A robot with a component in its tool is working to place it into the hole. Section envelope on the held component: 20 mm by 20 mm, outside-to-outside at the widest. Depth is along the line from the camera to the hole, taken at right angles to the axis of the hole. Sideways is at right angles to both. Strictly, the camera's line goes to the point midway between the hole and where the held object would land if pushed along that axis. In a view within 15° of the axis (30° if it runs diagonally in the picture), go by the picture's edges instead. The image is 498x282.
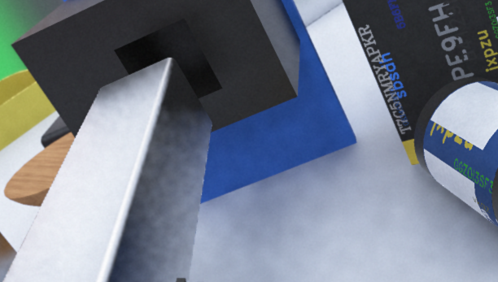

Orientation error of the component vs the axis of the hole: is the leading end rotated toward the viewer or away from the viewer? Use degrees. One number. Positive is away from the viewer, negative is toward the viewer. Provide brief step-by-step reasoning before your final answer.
Leading end at (156, 108)
50 mm back along its center line: (115, 239)
If it were straight, that would be at (95, 226)
The difference has a component of 3.5 px away from the viewer
At about 4.7 px/mm, that's 3.5 / 4.7 = 0.7 mm
Its back end leans asin(0.7 / 50) = 1° that way, so its leading end points toward the viewer
So: -1

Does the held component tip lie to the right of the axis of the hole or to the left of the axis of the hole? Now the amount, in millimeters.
Right, 1.7 mm

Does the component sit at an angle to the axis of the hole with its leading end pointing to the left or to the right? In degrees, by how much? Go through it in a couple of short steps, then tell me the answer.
Leading end at (156, 108)
50 mm back along its center line: (115, 239)
If it were straight, that would be at (95, 226)
The difference has a component of 23.4 px to the right
At about 6.0 px/mm, that's 23.4 / 6.0 = 3.9 mm
Its back end leans asin(3.9 / 50) = 4° that way, so its leading end points to the left
So: Left, 4 degrees

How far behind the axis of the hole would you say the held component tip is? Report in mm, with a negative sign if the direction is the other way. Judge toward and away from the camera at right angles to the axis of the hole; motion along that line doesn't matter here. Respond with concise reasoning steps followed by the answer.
Leading end at (156, 108), hole at (169, 69)
Gap along the axis ≈ 21.3 mm
Pushed straight in, it lands at (173, 75)
Its miss has a component of 3.3 px away from the viewer
Scale that way ≈ 3.45 px/mm
Offset = 3.3 / 3.45 = 1.0 mm
So: 1.0

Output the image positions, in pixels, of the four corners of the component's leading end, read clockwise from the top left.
(96, 89), (172, 55), (214, 125), (142, 156)

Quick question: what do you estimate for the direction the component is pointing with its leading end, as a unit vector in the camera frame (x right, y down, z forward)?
[-0.06, -0.53, 0.85]

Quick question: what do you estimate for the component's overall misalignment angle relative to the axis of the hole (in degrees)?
5 degrees
